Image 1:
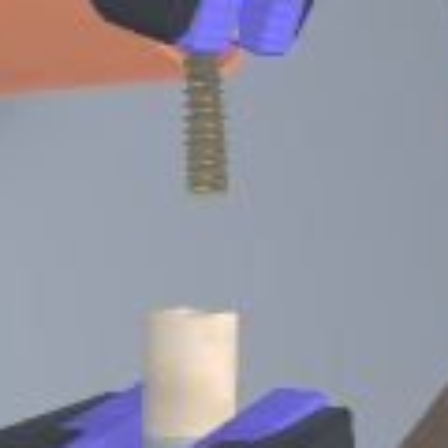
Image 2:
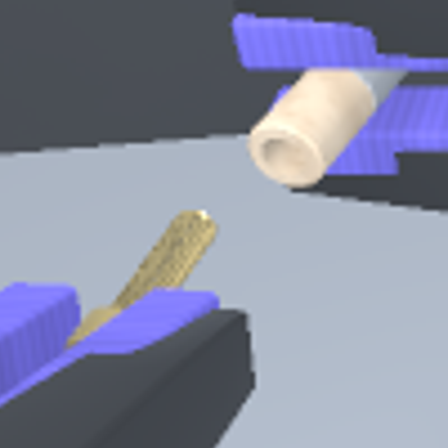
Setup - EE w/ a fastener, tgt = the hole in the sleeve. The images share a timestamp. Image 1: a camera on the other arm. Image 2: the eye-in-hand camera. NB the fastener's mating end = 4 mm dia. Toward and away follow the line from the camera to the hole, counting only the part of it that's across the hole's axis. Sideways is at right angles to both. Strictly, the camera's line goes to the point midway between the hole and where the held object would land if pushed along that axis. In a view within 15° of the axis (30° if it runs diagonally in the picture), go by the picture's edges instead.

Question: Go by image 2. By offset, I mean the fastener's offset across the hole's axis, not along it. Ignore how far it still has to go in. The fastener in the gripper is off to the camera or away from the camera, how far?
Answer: Away from the camera, 2 mm.

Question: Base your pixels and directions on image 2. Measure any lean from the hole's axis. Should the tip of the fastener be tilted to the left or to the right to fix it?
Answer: The tip should be tilted to the right.

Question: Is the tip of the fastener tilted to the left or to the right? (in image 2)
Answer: The tip is tilted to the left.

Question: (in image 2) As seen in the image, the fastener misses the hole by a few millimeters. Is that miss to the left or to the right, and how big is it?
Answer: To the left, 2 mm

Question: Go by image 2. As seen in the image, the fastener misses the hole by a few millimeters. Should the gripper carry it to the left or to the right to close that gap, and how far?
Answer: To the right, 2 mm
